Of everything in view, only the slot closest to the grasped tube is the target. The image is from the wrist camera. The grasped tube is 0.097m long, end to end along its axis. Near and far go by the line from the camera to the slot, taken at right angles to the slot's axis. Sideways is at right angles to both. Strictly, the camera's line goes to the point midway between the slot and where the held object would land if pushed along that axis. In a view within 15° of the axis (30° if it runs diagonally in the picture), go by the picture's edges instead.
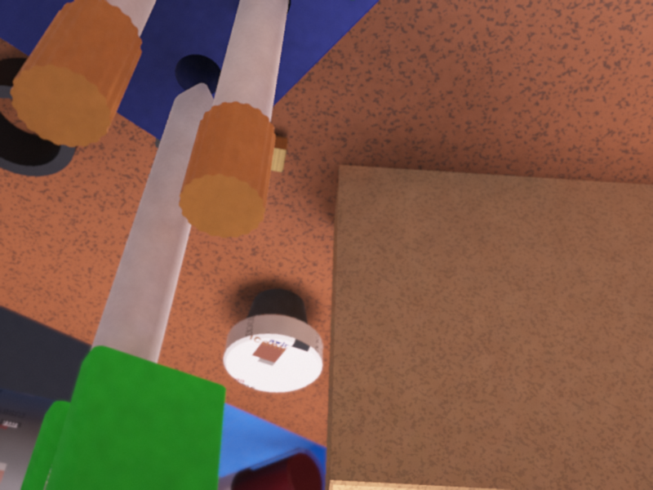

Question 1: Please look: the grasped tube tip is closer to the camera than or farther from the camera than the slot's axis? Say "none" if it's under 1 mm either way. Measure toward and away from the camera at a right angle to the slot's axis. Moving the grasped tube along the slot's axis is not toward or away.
none
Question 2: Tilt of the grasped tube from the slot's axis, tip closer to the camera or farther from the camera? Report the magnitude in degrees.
0°
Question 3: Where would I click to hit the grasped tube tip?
[202, 87]
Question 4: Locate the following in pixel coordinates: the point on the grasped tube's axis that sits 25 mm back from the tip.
[177, 172]
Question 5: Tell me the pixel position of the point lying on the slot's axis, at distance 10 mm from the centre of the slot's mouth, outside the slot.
[189, 105]
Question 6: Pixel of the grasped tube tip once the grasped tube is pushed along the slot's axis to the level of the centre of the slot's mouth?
[204, 79]
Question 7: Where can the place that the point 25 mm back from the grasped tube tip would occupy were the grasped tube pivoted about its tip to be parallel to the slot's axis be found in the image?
[177, 172]
